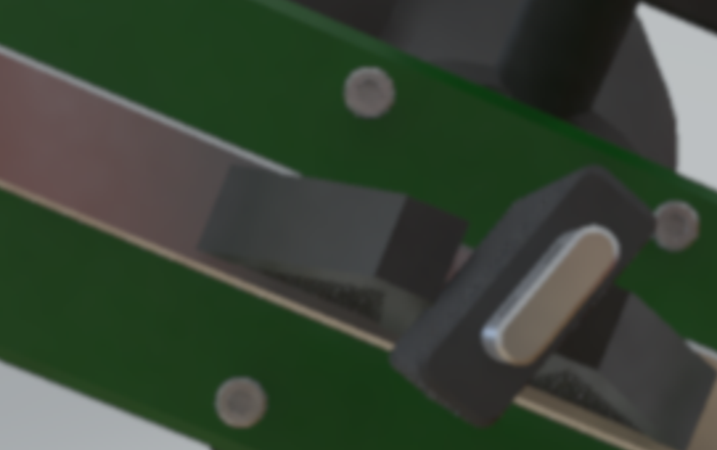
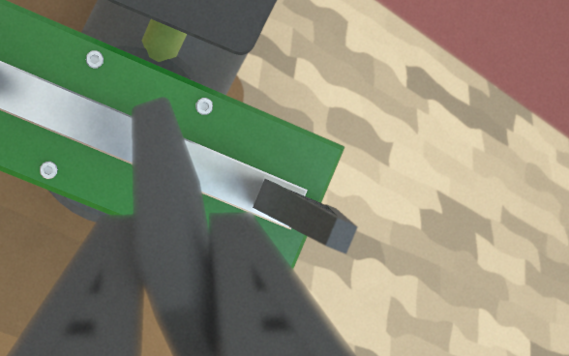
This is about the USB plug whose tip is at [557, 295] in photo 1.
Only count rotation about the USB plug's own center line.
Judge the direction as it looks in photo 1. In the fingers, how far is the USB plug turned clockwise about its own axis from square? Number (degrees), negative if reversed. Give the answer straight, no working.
18
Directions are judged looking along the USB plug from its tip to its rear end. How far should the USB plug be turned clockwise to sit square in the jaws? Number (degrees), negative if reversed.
-18
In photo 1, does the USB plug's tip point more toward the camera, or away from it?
Toward
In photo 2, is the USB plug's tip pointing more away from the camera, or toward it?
Away
